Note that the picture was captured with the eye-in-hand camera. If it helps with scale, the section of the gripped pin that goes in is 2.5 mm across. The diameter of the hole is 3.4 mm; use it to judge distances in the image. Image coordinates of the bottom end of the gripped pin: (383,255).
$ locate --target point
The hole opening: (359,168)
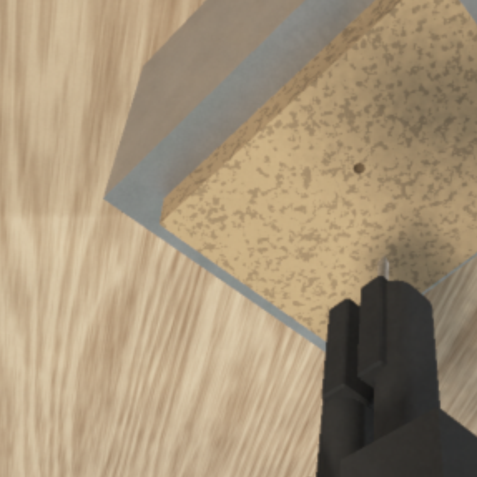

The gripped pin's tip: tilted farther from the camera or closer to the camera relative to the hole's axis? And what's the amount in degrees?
8° farther

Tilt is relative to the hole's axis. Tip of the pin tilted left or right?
Right

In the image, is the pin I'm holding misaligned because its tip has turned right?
Yes

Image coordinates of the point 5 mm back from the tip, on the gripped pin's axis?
(383,266)

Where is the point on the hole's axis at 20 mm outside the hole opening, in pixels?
(368,206)

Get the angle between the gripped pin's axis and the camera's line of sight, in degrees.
31

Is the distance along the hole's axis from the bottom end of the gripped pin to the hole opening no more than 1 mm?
No

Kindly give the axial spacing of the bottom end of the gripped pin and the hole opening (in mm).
42.0

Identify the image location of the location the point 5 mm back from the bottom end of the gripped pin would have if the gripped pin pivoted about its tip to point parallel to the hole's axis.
(387,268)

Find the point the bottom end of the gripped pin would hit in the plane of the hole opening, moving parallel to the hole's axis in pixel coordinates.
(361,167)

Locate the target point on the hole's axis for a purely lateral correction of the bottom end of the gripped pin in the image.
(381,256)
